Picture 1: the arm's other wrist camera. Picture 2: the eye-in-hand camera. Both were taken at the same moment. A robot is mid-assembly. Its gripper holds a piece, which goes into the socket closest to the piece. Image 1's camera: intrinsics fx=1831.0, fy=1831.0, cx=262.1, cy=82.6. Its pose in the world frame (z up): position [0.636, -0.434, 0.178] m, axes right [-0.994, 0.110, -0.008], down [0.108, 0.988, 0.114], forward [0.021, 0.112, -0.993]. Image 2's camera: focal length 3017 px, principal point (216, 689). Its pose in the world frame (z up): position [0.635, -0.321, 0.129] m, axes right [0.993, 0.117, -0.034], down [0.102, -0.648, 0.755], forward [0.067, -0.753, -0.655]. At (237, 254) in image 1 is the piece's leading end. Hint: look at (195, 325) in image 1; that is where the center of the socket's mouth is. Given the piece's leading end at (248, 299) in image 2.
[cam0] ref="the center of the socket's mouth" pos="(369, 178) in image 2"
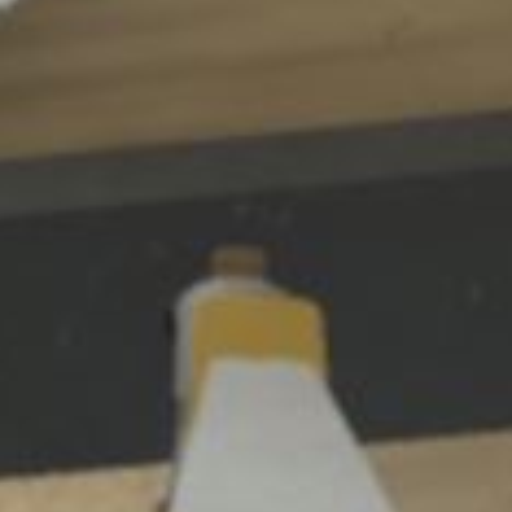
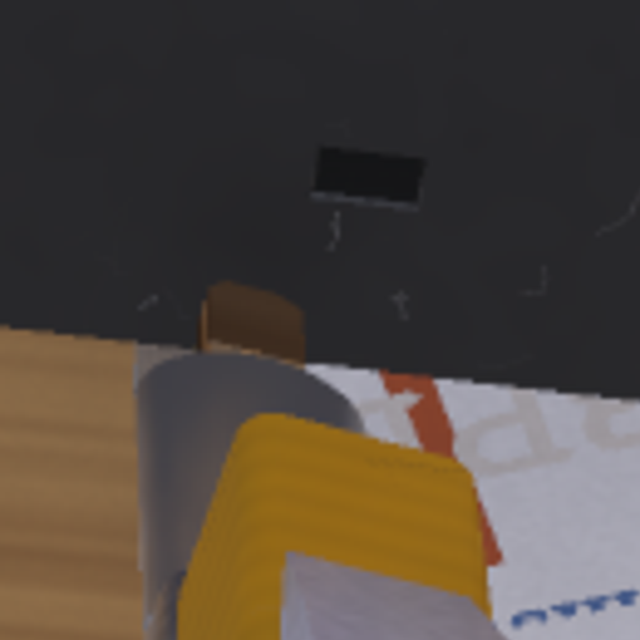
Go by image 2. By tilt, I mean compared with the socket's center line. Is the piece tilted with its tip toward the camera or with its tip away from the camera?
It's tilted 14° with its tip away from the camera.

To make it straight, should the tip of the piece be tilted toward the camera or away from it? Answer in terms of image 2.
The tip should be tilted 14° toward the camera.

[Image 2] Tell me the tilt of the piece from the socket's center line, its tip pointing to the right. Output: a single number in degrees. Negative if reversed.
-2

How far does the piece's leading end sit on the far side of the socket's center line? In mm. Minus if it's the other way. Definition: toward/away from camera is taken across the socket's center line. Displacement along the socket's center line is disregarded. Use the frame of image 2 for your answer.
5

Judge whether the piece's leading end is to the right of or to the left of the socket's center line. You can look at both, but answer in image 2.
Left

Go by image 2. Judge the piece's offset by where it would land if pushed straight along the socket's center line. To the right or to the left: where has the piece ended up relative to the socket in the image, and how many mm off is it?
To the left, 5 mm
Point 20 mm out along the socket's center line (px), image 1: (182, 395)
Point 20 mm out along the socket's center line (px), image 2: (368, 533)
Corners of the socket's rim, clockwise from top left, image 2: (321, 149), (426, 162), (415, 207), (312, 194)
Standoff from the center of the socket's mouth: 2 mm
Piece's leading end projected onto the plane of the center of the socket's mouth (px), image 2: (249, 274)
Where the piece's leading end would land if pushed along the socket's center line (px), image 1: (238, 250)
